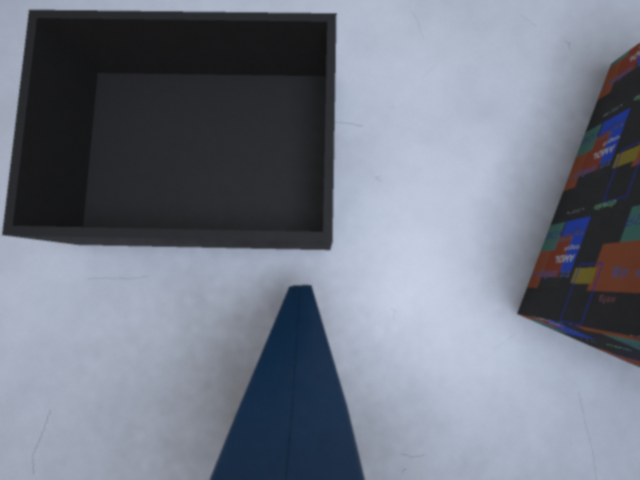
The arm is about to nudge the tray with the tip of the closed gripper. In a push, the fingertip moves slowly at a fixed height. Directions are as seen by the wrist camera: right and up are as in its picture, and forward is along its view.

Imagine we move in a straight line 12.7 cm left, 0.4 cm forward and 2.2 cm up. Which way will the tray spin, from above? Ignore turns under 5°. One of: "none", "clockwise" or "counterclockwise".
none
